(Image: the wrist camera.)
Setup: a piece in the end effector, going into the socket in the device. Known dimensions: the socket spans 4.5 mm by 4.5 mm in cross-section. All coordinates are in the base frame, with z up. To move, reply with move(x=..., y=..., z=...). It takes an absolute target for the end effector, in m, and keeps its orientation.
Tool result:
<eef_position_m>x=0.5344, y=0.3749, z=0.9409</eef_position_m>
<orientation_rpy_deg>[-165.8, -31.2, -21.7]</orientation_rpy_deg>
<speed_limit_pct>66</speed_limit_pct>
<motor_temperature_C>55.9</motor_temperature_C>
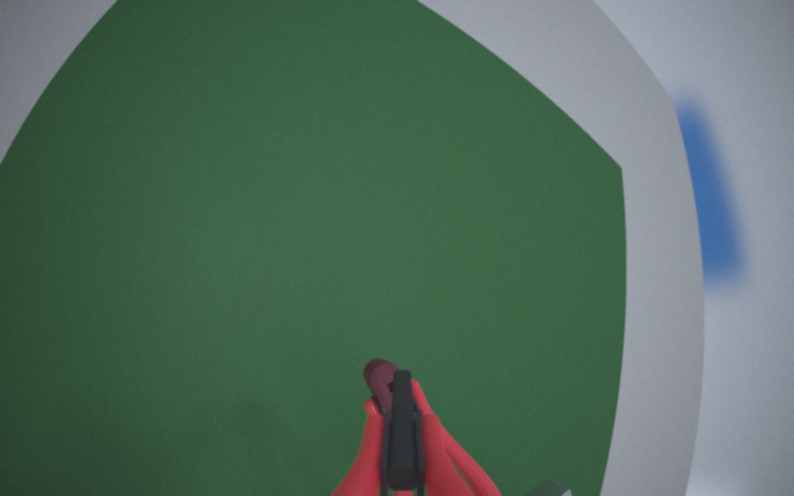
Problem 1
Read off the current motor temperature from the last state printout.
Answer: 55.9 C

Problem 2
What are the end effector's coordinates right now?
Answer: x=0.5344, y=0.3749, z=0.9409
